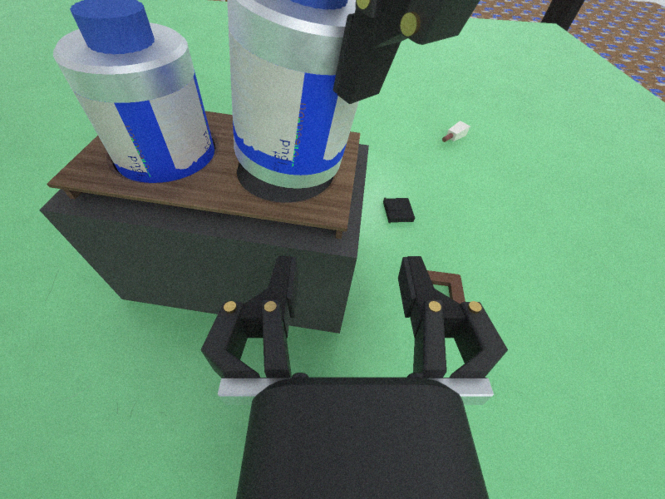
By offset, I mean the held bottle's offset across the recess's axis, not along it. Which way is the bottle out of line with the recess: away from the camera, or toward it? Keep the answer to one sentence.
It is out of line toward the camera.
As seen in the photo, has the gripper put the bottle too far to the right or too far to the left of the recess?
It has put it too far to the right.
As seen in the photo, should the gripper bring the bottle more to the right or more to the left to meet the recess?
It should bring it more to the left.
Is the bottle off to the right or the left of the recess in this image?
The right
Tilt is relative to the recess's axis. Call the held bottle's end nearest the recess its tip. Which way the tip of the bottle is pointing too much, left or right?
It points too much to the left.
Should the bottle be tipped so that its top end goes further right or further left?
left
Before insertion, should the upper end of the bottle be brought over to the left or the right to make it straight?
left
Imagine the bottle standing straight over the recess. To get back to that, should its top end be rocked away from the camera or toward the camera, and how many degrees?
Away from the camera, 3.5 degrees.
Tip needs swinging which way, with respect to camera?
Toward the camera.
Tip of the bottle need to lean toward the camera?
Yes
